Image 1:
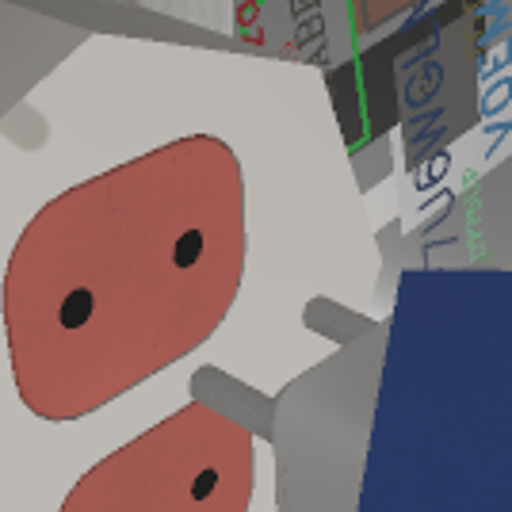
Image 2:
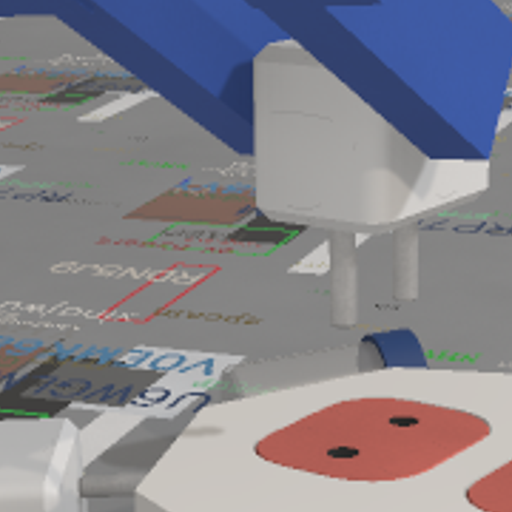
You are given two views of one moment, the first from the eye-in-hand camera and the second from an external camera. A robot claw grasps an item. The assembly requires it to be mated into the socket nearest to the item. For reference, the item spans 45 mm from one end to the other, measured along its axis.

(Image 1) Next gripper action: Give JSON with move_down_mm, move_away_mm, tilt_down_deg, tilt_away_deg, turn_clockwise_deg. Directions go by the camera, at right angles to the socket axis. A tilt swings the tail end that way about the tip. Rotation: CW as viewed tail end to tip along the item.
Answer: {"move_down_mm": 0.0, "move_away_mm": 0.0, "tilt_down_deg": 0, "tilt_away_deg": 0, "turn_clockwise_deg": 0}
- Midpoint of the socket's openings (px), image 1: (134,277)
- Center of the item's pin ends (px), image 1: (257,343)
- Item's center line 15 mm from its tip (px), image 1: (356,395)
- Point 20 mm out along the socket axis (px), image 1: (246,337)
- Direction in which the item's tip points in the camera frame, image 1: [-0.82, -0.38, 0.44]
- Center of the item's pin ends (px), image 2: (374,312)
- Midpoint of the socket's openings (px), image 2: (374,436)
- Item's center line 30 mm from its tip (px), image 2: (374,132)
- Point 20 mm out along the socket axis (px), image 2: (374,323)
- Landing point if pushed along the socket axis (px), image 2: (374,436)
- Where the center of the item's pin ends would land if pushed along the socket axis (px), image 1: (134,278)
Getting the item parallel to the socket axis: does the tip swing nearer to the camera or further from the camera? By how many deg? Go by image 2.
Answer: 0 deg
